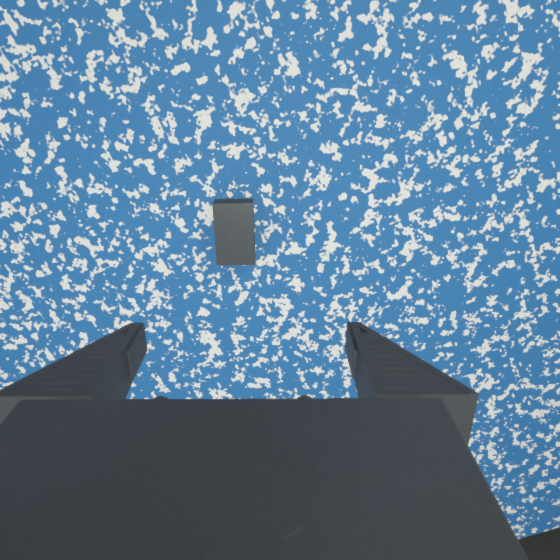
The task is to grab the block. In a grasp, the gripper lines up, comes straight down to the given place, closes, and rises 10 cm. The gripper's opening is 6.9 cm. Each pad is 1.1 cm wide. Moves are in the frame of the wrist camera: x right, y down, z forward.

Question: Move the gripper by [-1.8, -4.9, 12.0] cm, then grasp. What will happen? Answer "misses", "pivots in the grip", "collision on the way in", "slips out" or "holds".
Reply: holds
